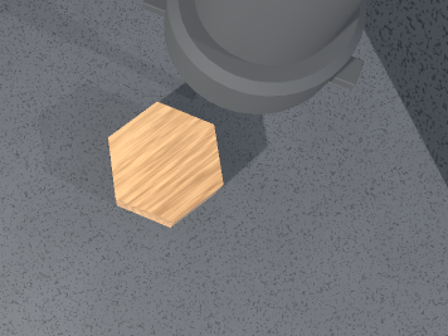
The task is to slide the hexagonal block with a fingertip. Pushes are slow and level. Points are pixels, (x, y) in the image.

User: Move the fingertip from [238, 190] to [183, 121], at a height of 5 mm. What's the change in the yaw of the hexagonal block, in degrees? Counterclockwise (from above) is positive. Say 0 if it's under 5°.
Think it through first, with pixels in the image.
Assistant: In the image, it goes mostly up.
The center of mass is at [163, 166].
The push's line passes right of the center of mass.
Pushing up, right of the center of mass, turns it counterclockwise.
Answer: 24
